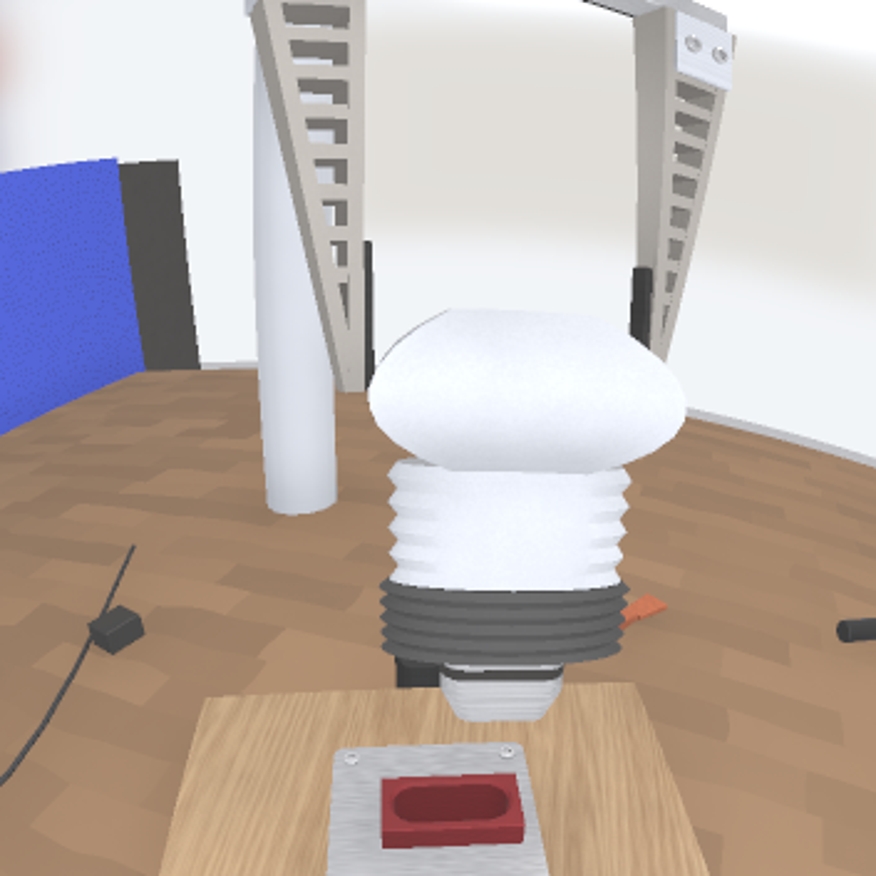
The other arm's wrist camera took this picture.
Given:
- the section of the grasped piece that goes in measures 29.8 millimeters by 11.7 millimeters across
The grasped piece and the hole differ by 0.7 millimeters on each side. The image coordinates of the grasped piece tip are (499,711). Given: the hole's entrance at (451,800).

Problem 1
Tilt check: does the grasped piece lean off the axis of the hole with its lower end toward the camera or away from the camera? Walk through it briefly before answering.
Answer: If it were straight, the grasped piece would be seen about 50° from end-on
It's seen about 59° from end-on
Its tail end leans 59 - 50 = 9° away from the camera, so its lower end points toward the camera
Answer: toward
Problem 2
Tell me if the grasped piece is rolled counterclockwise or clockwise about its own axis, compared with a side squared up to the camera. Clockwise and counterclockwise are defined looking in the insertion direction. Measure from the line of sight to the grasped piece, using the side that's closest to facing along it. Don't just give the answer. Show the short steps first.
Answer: Across its lower end, its midline runs from (455,712) to (543,711)
Square to the camera, that would run from (455,709) to (544,714)
So it's rolled about 9° counterclockwise
Answer: counterclockwise
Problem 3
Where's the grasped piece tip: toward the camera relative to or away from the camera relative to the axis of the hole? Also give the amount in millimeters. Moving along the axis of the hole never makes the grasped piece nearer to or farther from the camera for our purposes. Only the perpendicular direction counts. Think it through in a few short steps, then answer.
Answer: Lower end at (499,711), hole at (451,800)
Gap along the axis ≈ 25.0 mm
Pushed straight in, it lands at (493,781)
Its miss has a component of 21.1 px away from the camera
Scale that way ≈ 2.69 px/mm
Offset = 21.1 / 2.69 = 7.8 mm
Answer: away, 7.8 mm
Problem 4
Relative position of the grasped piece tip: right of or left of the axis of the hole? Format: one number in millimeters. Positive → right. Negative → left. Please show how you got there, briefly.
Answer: Lower end at (499,711), hole at (451,800)
Gap along the axis ≈ 25.0 mm
Pushed straight in, it lands at (493,781)
Its miss has a component of 41.5 px right
Scale that way ≈ 3.7 px/mm
Offset = 41.5 / 3.7 = 11.2 mm
Answer: 11.2
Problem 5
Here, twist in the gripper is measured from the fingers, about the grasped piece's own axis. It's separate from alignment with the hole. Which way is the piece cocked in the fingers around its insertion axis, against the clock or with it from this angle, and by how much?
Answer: With the clock, 22°
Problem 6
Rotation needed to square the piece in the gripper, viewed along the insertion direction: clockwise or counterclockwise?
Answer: Counterclockwise
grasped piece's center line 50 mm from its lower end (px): (510,517)
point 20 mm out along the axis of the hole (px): (452,745)
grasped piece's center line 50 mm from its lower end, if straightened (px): (513,529)
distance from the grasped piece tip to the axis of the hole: 13.7 mm
